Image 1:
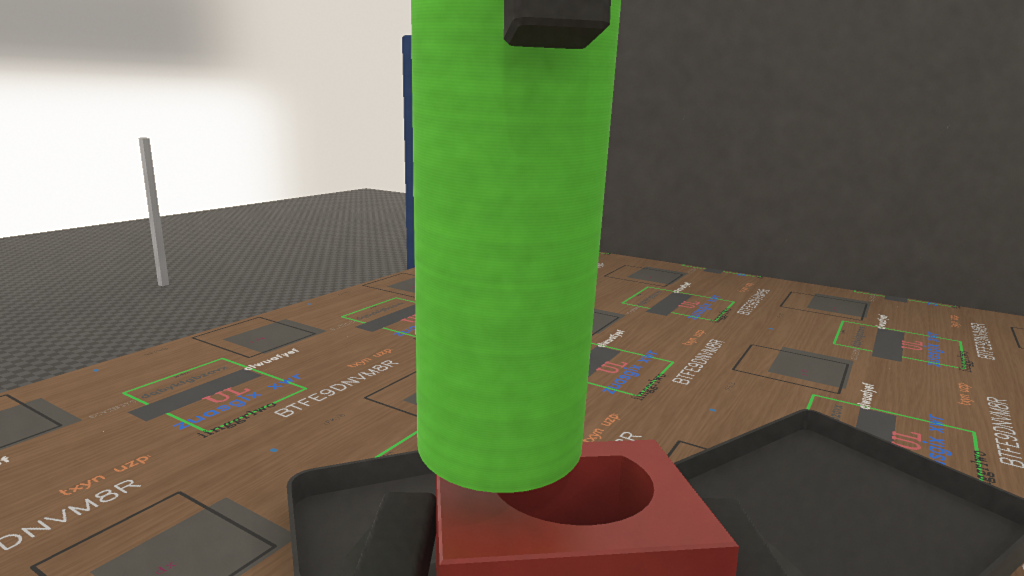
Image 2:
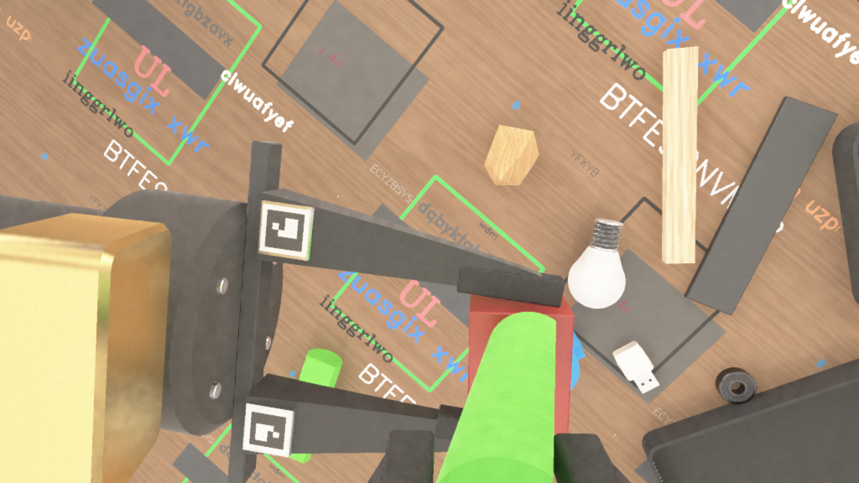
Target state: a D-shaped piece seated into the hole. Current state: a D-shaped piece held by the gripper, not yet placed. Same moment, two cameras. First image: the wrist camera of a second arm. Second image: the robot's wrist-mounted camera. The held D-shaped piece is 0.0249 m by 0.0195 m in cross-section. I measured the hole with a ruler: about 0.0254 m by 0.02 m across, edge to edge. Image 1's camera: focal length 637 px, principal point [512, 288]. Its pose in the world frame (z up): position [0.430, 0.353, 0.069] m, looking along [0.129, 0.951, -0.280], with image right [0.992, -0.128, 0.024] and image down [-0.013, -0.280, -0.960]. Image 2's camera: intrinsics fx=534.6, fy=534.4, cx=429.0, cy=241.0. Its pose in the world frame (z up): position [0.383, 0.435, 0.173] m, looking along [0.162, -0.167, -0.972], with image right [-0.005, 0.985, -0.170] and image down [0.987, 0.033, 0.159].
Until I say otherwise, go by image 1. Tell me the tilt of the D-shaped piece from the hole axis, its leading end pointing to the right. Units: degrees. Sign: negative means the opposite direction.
-1
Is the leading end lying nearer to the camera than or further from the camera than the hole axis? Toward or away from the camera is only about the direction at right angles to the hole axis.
nearer
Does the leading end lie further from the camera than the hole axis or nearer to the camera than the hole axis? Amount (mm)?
nearer, 2.6 mm
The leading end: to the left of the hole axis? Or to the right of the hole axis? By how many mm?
left, 11.3 mm
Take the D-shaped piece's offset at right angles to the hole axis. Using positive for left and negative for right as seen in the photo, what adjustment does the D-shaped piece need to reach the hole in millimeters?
-11.3 mm
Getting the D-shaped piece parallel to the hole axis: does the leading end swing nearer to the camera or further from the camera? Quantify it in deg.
nearer, 8 deg
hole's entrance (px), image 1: [572, 479]
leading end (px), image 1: [500, 440]
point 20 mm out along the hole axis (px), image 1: [577, 358]
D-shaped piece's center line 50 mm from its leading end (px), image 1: [512, 98]
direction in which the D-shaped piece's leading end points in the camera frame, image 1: [-0.04, 0.94, 0.34]
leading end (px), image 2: [529, 352]
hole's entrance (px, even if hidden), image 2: [527, 379]
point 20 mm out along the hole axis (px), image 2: [534, 409]
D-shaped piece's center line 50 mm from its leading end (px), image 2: [517, 440]
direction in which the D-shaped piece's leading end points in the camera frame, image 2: [0.23, -0.16, 0.96]
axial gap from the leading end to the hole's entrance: 7.3 mm
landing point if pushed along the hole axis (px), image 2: [527, 343]
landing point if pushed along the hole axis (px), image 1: [499, 484]
